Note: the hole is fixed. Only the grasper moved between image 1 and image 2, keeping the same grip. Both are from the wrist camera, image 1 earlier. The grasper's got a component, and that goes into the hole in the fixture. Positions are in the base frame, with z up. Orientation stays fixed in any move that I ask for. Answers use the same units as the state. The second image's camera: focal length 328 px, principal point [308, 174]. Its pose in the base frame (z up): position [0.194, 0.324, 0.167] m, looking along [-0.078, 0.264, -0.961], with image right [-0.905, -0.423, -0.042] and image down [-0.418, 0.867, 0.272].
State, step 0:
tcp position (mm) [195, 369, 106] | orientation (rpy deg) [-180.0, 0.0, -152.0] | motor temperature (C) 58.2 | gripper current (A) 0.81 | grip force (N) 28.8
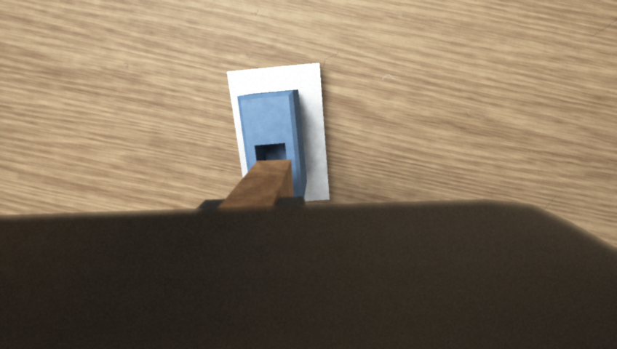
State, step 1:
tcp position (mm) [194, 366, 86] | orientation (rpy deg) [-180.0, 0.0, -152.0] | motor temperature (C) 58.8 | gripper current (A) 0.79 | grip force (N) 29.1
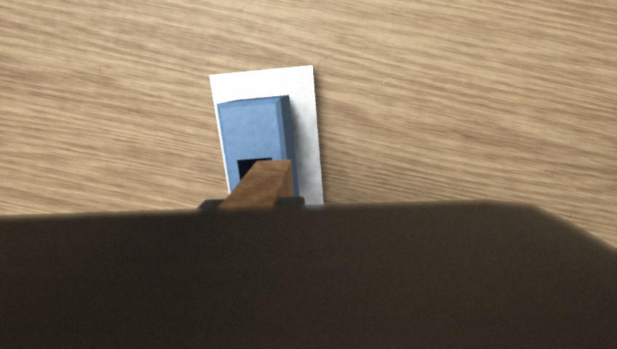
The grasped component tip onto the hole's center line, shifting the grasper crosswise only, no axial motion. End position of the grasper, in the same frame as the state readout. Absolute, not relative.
[201, 369, 86]
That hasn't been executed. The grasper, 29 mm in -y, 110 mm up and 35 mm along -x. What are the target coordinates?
[159, 337, 196]
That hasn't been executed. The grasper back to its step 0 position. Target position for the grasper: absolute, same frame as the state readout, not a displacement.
[195, 369, 106]
